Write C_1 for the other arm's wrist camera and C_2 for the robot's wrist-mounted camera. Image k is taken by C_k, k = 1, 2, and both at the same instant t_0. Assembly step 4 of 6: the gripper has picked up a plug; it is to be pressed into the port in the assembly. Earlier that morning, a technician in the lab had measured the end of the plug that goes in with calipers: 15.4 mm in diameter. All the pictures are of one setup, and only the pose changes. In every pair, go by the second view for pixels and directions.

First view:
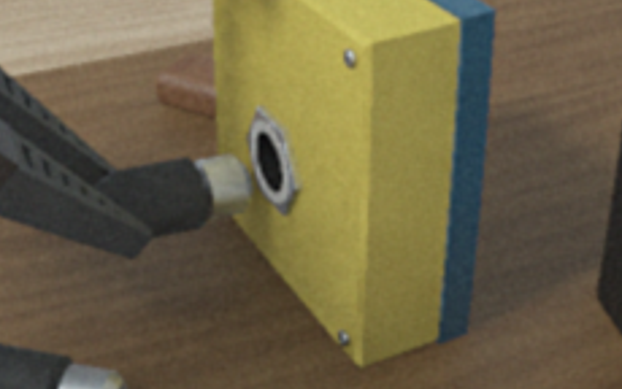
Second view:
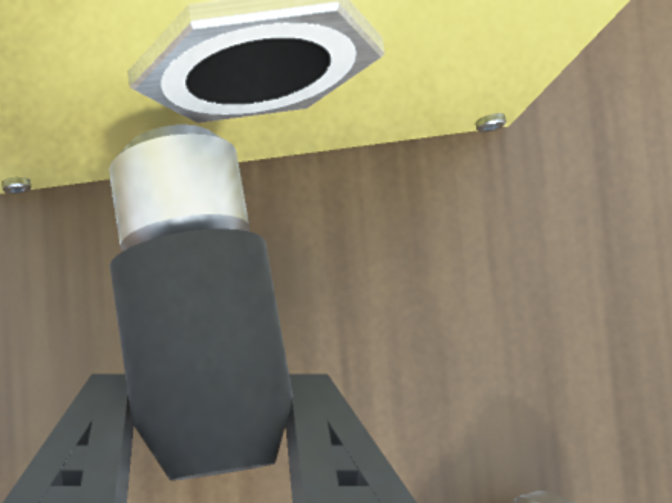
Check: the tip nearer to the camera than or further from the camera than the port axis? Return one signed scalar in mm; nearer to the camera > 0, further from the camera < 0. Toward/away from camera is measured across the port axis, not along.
-10.3

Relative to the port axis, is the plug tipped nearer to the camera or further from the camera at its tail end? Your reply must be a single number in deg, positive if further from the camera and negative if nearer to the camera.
-4

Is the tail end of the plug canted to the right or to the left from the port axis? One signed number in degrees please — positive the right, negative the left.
2

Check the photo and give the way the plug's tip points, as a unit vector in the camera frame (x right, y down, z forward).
[-0.16, -0.97, 0.16]

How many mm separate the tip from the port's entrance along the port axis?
2.6 mm

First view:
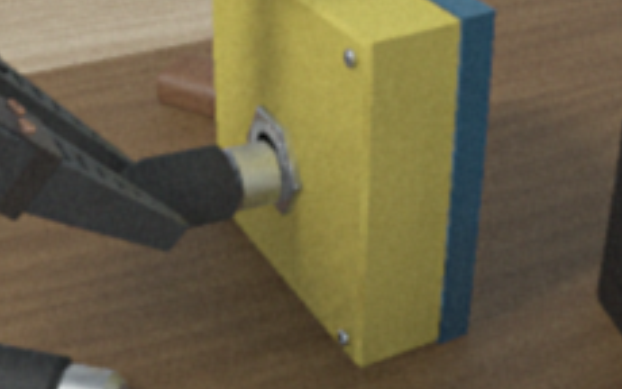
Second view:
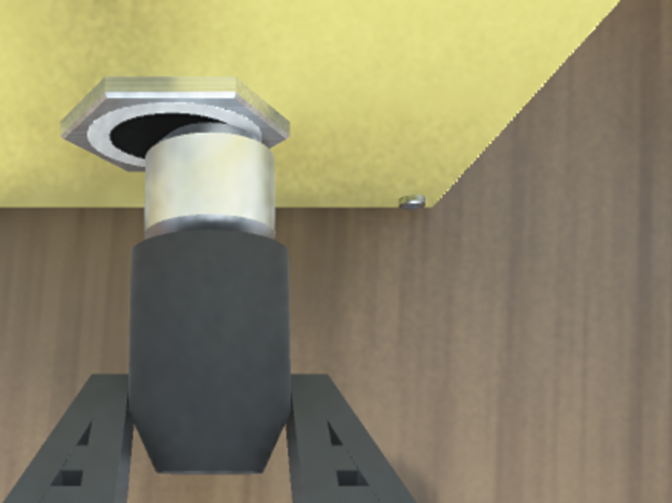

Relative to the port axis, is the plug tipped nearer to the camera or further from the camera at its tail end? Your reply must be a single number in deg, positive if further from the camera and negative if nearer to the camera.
-3

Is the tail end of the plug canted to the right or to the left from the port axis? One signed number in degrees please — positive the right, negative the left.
0

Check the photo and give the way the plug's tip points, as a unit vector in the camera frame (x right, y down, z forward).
[0.00, -0.99, 0.16]

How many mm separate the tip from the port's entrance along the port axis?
0.5 mm

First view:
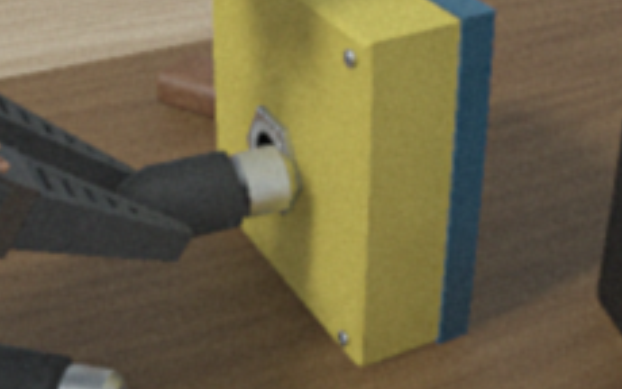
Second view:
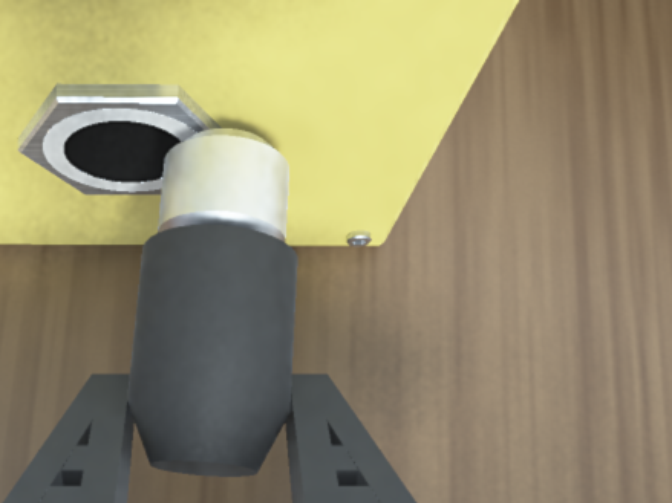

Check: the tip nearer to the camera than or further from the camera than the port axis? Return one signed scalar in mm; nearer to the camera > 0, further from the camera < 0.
4.1

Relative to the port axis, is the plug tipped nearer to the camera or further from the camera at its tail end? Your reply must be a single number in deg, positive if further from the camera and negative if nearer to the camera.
0

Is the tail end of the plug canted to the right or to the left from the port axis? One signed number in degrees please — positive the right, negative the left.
-4

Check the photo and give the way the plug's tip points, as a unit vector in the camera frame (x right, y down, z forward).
[0.07, -0.96, 0.25]

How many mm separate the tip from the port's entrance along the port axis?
1.7 mm

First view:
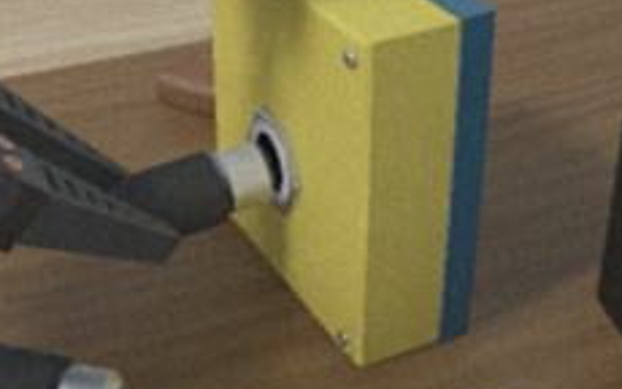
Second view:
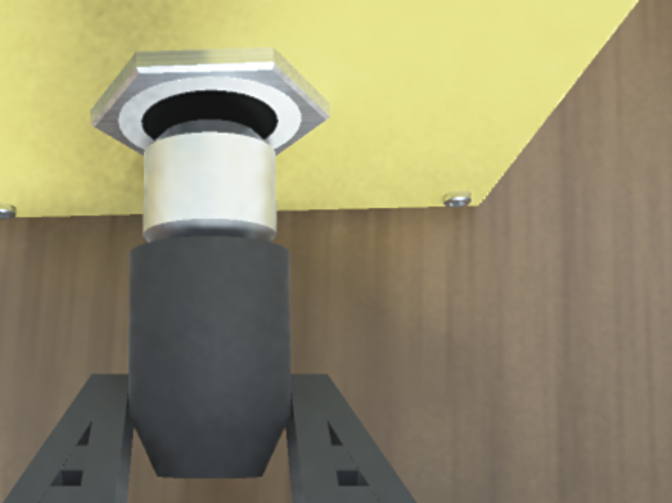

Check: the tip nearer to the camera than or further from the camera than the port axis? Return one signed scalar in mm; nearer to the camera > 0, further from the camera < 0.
-1.7

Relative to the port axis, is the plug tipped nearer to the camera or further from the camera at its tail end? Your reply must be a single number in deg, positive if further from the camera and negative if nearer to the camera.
5

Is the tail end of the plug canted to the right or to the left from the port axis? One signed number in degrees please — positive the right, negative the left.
-1

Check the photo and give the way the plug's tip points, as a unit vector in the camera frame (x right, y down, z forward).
[0.00, -1.00, 0.08]

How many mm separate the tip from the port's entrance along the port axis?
0.8 mm

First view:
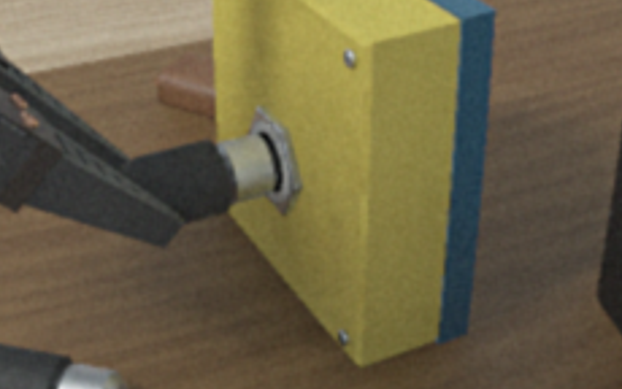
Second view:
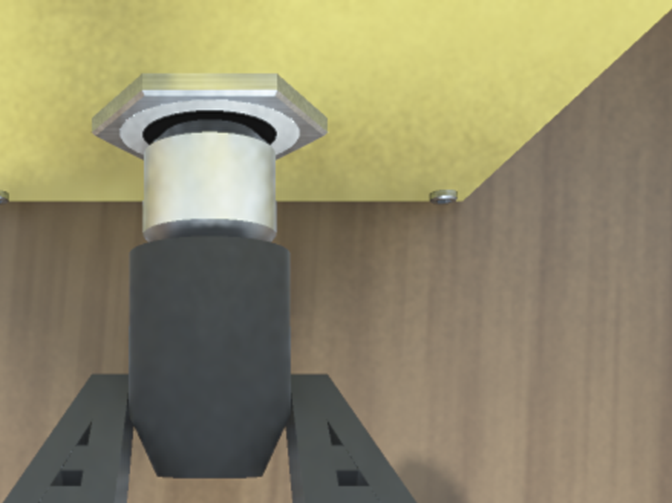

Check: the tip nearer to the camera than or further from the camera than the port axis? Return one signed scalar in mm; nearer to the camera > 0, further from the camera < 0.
0.0

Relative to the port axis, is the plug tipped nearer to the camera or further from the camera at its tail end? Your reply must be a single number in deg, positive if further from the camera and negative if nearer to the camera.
0

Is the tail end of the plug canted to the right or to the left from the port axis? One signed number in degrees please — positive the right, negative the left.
0

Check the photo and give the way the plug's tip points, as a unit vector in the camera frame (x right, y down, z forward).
[0.00, -1.00, 0.08]

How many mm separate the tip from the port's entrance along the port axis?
0.2 mm

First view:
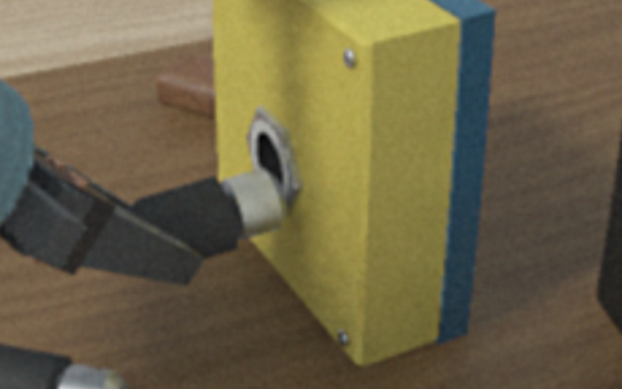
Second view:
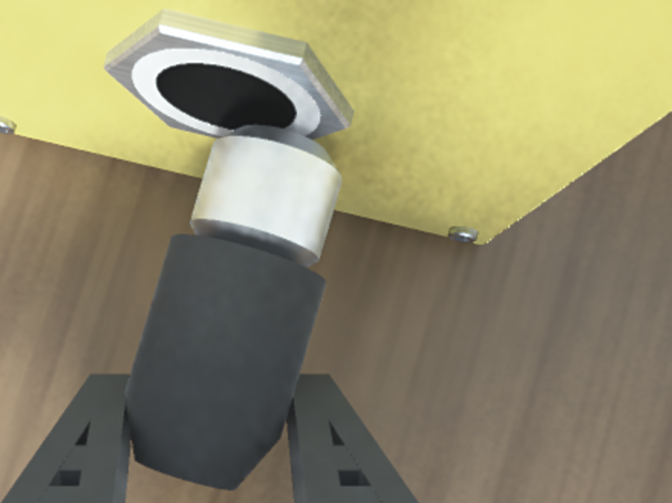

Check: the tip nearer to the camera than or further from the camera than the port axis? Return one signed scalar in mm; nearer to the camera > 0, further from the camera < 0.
-5.1

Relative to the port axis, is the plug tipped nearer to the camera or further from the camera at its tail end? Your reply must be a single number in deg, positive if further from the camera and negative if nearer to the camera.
4

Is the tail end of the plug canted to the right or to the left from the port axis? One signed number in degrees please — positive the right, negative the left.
-3

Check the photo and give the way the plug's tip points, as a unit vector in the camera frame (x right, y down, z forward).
[0.28, -0.96, 0.02]

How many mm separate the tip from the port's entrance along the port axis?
1.3 mm
